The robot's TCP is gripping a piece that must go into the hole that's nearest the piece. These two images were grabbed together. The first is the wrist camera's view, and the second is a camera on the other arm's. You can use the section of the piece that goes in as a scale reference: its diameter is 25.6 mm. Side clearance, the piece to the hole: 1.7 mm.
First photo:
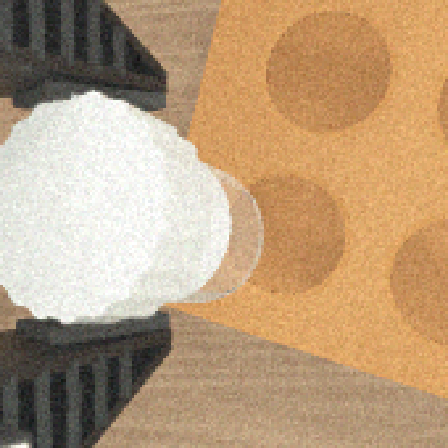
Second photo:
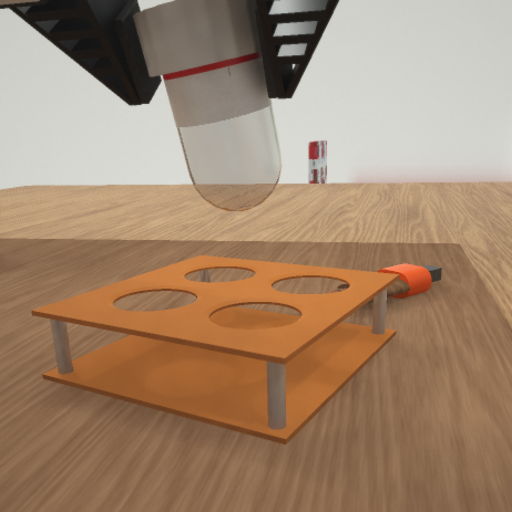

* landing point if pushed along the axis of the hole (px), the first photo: [254, 234]
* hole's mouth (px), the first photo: [283, 234]
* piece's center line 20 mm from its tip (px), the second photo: [228, 135]
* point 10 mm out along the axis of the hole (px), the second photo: [254, 281]
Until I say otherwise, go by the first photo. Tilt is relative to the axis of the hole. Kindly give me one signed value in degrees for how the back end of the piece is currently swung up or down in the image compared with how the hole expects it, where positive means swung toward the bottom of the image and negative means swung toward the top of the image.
-8°
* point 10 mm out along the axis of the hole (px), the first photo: [276, 236]
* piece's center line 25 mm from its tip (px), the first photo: [161, 226]
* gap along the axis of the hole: 33 mm
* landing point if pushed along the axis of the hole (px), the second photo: [249, 319]
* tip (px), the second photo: [245, 208]
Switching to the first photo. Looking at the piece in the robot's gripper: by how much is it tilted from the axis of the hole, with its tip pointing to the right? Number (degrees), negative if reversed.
10
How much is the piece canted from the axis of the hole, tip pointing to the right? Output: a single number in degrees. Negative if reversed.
10
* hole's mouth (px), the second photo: [255, 312]
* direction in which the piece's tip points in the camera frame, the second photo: [0.21, 0.87, 0.45]
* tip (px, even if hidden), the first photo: [222, 240]
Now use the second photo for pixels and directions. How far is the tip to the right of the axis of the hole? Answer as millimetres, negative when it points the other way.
-2
